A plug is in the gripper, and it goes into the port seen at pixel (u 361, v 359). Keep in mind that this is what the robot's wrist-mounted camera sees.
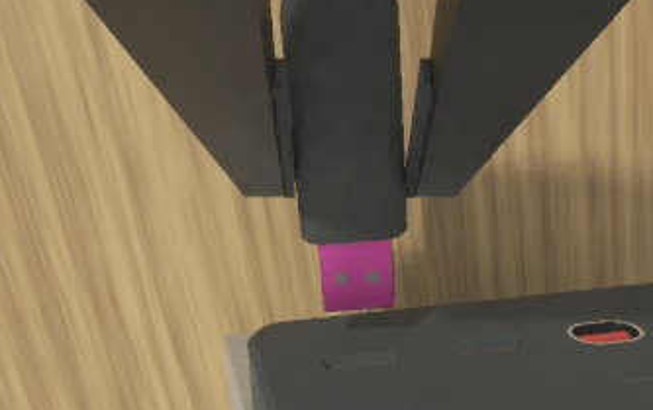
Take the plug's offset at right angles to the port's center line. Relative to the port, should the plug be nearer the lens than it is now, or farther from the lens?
Nearer

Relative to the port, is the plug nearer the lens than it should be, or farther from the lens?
Farther

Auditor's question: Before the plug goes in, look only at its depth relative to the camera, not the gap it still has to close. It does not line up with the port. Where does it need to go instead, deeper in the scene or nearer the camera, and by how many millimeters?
Nearer the camera, 8.5 mm

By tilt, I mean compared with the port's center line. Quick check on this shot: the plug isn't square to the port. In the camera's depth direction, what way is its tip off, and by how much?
Away from the camera, 2°

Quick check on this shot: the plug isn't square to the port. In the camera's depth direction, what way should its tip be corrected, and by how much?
Toward the camera, 2°

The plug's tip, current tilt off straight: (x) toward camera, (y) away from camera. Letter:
y

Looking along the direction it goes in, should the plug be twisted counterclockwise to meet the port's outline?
Yes.

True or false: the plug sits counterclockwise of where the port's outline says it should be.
False.

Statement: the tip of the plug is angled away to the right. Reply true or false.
true
